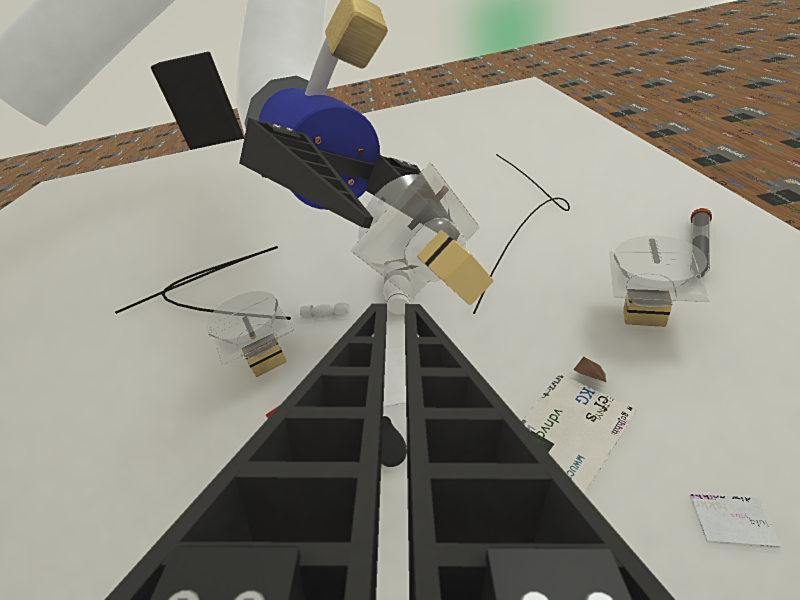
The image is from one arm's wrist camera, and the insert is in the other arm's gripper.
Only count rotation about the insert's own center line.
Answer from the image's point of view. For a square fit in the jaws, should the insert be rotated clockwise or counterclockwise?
counterclockwise
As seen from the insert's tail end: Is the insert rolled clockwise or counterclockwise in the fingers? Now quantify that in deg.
27 degrees counterclockwise
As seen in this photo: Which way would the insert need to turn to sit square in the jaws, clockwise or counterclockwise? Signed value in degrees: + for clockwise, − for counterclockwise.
-27
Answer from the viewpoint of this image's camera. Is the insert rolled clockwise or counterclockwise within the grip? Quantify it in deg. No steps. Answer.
27 degrees clockwise
